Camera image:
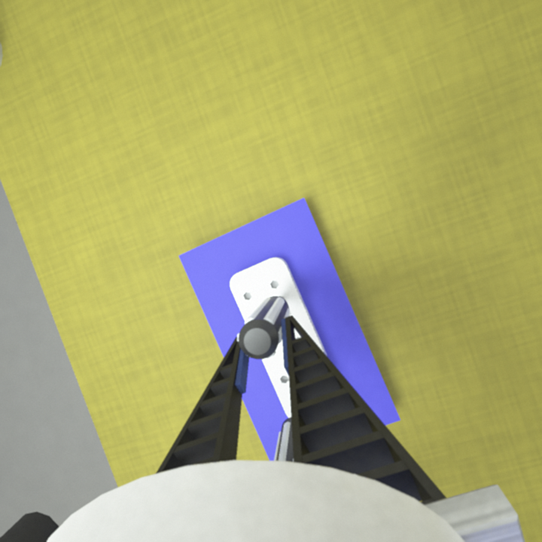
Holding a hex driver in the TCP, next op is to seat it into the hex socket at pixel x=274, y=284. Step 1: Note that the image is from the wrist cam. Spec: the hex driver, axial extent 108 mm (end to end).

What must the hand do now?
Move the hex driver 5.4 mm to the left and 10.6 mm toward the top of the picture. Then push it straight in.
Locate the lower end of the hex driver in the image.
[281, 299]
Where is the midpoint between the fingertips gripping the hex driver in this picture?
[265, 330]
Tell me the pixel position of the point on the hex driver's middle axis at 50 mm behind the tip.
[273, 313]
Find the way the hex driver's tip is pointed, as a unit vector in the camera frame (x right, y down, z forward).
[0.12, -0.08, 0.99]
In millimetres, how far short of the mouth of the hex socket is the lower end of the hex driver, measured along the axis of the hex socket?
Can't tell exactly when looking along the axis: probably 0 to 11 mm. A side view would settle it.
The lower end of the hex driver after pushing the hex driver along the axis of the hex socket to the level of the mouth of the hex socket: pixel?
[281, 298]
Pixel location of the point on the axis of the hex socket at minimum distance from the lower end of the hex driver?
[273, 285]
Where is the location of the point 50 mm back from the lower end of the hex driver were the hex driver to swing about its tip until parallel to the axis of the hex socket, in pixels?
[273, 313]
